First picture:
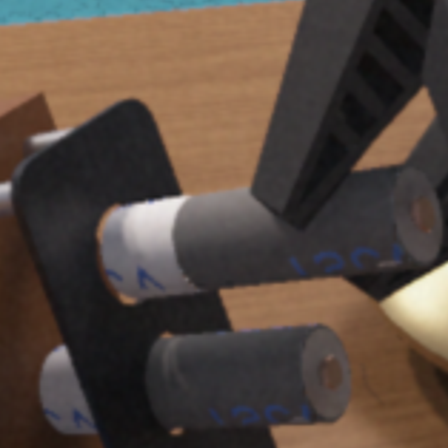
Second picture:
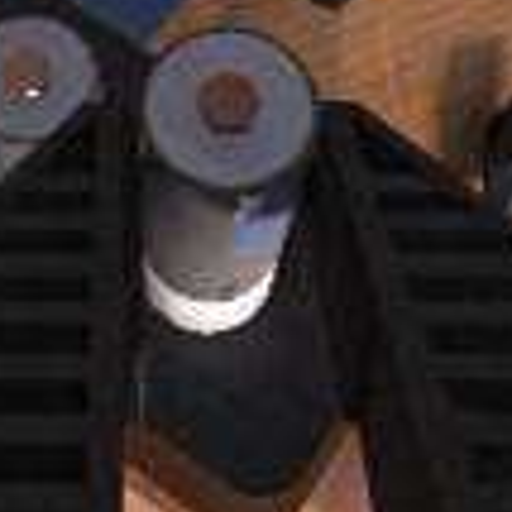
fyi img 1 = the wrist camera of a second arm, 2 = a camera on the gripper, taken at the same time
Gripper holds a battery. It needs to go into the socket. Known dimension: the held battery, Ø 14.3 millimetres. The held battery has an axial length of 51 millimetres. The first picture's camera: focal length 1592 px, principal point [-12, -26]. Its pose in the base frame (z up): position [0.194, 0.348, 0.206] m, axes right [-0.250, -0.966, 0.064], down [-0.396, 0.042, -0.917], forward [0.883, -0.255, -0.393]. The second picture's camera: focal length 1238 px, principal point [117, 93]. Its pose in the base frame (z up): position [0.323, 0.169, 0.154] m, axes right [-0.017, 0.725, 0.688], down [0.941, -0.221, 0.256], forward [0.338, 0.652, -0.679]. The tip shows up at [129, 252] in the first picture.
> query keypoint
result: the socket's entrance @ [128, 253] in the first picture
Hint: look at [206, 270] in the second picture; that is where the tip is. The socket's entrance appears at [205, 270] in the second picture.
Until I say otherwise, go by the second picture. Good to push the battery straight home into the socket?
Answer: Yes. It's lined up and straight, so slide it straight in.
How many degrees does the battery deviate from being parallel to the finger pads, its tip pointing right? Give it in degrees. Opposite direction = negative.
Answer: 2
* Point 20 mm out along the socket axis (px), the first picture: [234, 239]
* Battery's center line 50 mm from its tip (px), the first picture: [418, 214]
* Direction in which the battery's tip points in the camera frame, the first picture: [-0.72, 0.22, 0.66]
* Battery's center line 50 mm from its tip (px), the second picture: [229, 106]
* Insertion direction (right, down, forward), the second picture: [0.03, 0.38, 0.92]
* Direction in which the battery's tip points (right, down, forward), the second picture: [0.03, 0.39, 0.92]
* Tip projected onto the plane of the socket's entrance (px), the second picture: [206, 270]
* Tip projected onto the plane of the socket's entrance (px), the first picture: [128, 252]
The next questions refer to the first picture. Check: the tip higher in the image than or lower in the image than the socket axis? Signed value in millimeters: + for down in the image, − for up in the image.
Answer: -0.1
